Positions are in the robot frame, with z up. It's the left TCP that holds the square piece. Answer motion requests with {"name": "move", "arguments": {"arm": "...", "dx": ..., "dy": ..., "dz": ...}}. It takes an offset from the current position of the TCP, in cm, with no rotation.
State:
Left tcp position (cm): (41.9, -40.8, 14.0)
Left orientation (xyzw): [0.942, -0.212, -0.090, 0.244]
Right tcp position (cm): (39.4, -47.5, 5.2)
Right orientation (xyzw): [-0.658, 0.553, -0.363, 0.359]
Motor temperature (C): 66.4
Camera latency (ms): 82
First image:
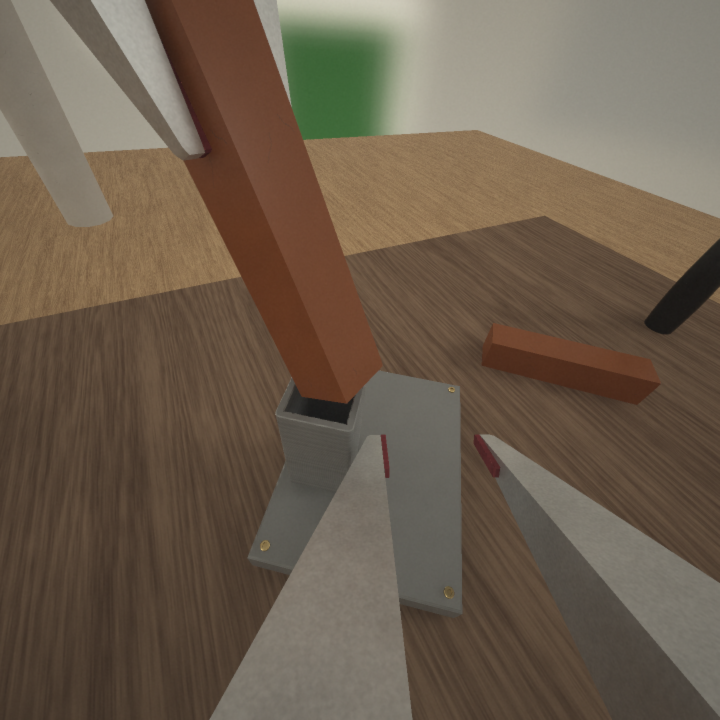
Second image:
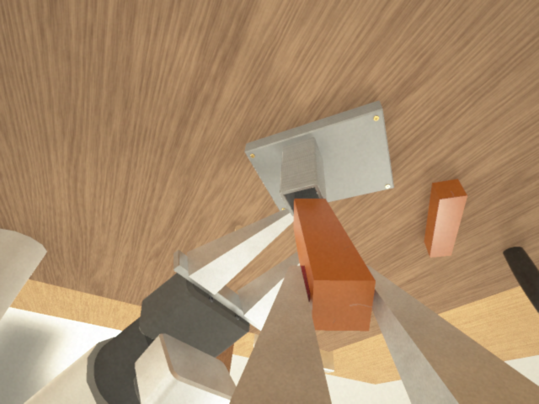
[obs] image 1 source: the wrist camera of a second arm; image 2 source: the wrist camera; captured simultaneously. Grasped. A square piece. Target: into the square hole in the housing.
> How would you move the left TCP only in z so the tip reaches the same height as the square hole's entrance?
{"name": "move", "arguments": {"arm": "left", "dx": 0.0, "dy": 0.0, "dz": -0.6}}
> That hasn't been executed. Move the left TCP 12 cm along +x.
{"name": "move", "arguments": {"arm": "left", "dx": 12.0, "dy": 0.0, "dz": 0.0}}
